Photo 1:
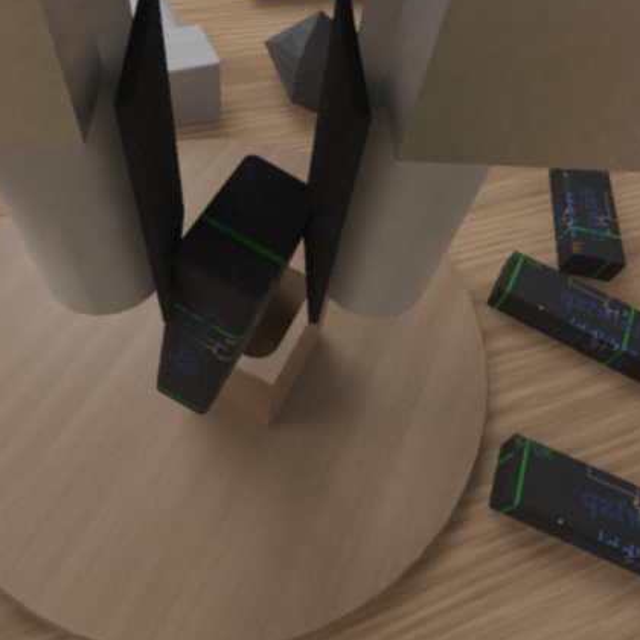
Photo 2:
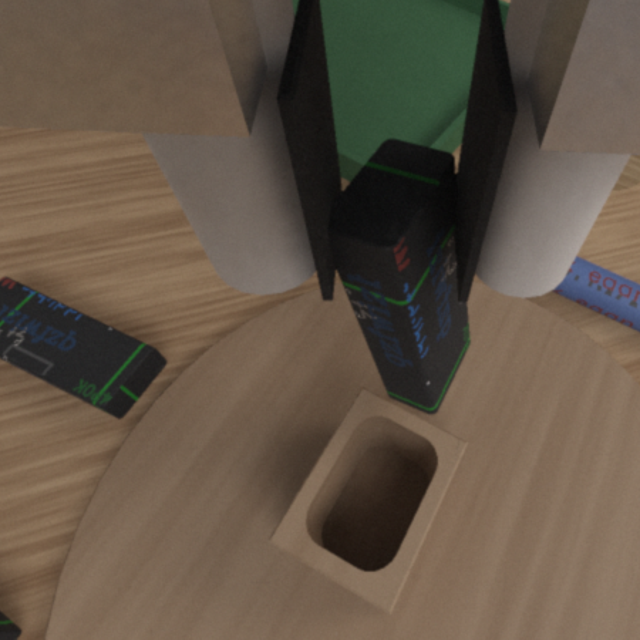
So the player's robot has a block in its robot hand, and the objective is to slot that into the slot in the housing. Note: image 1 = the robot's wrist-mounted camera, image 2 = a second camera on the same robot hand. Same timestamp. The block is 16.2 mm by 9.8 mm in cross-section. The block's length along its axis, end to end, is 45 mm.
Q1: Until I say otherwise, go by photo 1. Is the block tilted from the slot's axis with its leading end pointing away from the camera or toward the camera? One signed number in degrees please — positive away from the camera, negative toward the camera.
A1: 5.6
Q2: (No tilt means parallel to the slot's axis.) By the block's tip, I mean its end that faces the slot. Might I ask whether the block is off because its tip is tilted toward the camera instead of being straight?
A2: No
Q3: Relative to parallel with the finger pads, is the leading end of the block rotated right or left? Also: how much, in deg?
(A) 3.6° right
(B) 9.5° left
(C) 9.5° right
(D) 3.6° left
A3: B
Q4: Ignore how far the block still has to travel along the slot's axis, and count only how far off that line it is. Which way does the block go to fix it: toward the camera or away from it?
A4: Away from the camera, 17.9 mm.
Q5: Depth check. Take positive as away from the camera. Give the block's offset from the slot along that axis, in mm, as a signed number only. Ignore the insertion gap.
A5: -17.9
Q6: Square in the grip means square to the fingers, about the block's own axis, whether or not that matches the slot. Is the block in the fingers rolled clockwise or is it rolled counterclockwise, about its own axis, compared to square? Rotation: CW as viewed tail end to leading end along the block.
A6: Clockwise
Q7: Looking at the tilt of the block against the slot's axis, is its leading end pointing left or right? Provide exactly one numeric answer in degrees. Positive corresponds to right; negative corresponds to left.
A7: -9.4
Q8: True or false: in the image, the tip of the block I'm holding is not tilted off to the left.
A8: False
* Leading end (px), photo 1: (204, 362)
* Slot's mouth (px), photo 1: (257, 303)
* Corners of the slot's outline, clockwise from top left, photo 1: (249, 247), (317, 279), (267, 366), (192, 329)
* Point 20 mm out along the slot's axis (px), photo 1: (261, 246)
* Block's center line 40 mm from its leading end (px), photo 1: (245, 244)
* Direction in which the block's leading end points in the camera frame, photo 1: [-0.27, 0.47, 0.84]
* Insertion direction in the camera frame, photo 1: [-0.10, 0.55, 0.83]
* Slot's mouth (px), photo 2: (374, 487)
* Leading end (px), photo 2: (430, 367)
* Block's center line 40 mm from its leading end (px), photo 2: (395, 216)
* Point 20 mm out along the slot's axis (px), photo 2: (371, 463)
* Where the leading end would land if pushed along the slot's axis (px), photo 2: (427, 386)
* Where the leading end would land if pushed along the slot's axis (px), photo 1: (206, 386)
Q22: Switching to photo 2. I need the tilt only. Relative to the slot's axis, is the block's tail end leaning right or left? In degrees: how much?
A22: Left, 9.8°
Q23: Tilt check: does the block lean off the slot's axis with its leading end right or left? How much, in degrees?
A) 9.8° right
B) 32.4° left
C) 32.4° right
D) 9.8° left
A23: A
